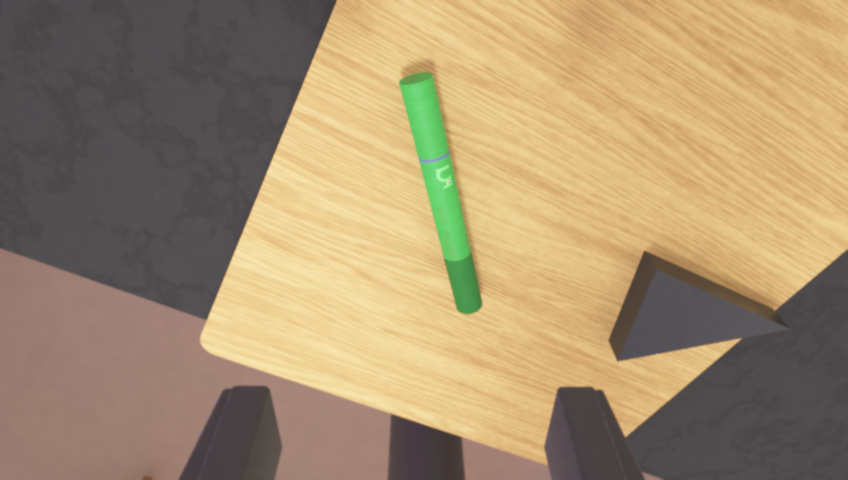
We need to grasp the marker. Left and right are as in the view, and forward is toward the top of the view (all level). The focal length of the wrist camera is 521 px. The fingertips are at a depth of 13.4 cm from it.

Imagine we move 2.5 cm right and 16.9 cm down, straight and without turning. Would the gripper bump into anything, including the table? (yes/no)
yes
